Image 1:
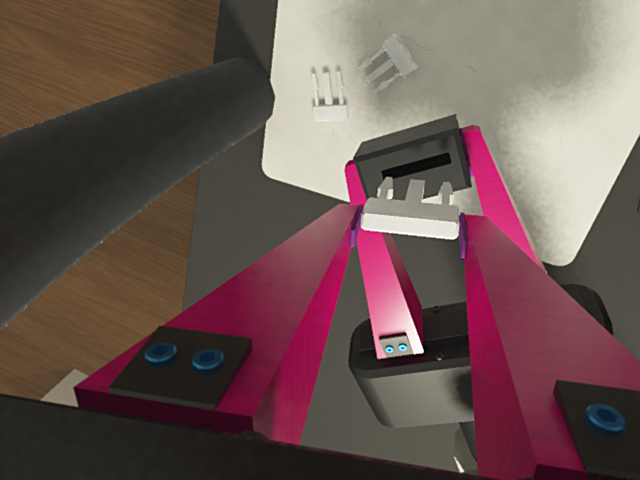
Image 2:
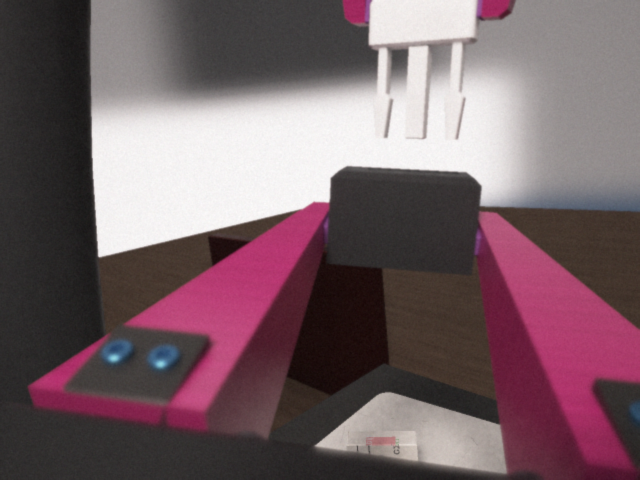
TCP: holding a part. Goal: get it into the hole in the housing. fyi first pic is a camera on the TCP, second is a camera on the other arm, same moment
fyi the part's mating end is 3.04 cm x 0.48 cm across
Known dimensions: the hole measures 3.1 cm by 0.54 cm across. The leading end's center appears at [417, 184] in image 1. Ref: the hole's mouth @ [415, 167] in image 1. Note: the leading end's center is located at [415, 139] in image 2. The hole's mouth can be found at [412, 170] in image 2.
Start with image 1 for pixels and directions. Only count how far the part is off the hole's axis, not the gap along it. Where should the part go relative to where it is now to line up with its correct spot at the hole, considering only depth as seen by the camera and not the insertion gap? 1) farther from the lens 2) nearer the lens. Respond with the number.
2
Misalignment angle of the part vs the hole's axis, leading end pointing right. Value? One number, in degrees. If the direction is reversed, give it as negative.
1
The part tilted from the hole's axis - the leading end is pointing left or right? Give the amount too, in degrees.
1° right
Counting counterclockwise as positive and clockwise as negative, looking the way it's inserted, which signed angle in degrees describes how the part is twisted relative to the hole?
-20°
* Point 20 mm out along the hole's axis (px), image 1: [413, 181]
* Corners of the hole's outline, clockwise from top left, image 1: [380, 170], [449, 151], [452, 163], [383, 181]
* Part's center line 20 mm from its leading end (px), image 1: [413, 201]
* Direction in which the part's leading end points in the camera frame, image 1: [0.24, -0.44, 0.87]
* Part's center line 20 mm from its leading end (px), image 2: [419, 75]
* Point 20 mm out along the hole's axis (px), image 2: [417, 111]
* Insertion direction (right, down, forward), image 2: [-0.04, 0.97, 0.24]
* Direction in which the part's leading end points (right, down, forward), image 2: [-0.01, 0.97, 0.23]
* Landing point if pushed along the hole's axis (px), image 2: [412, 172]
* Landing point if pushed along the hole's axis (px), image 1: [418, 177]
